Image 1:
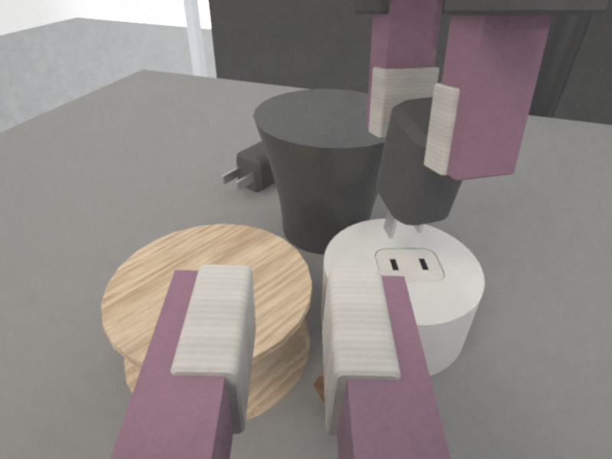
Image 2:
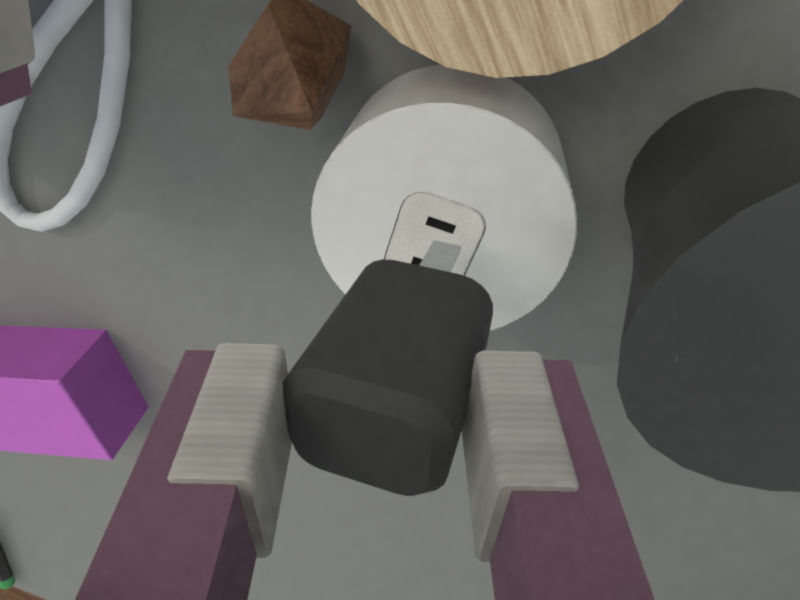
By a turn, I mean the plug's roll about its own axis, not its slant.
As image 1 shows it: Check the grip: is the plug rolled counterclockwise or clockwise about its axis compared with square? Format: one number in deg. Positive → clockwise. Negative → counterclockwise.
0.5

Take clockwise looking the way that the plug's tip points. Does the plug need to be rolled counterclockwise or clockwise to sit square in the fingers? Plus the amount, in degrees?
Counterclockwise, 0.5°
